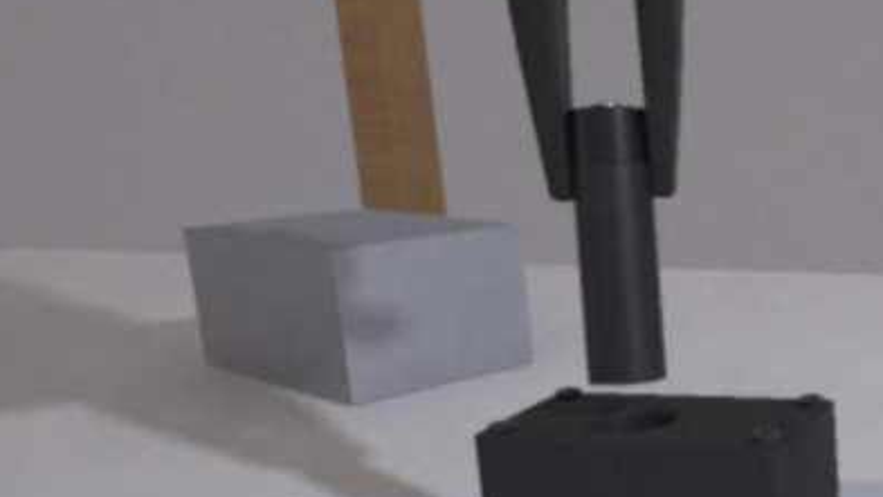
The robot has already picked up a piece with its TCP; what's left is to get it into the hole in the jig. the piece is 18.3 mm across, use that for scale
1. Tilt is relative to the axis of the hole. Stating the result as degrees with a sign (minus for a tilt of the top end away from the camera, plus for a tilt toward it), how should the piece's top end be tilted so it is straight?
+7.9°
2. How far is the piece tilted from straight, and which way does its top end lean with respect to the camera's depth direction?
7.9 degrees, top end away from the camera
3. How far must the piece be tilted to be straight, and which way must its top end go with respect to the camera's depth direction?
7.9 degrees, top end toward the camera
